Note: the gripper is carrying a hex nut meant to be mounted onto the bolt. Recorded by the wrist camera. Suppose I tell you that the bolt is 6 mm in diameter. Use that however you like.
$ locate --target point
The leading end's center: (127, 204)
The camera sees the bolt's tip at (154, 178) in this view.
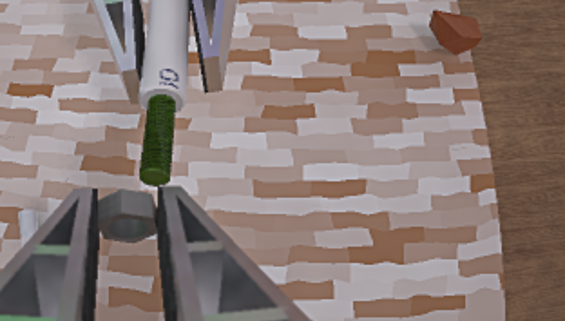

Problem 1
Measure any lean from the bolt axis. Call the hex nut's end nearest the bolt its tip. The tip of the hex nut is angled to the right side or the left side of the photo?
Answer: It is angled to the left side.
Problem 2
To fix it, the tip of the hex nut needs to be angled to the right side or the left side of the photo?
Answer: It needs to be angled to the right side.
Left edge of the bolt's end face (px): (138, 177)
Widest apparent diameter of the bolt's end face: 31 px
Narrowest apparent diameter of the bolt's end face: 16 px
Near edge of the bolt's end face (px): (155, 170)
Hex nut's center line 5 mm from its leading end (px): (128, 228)
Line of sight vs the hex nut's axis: 58 degrees
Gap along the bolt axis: 6.5 mm
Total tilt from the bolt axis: 8 degrees
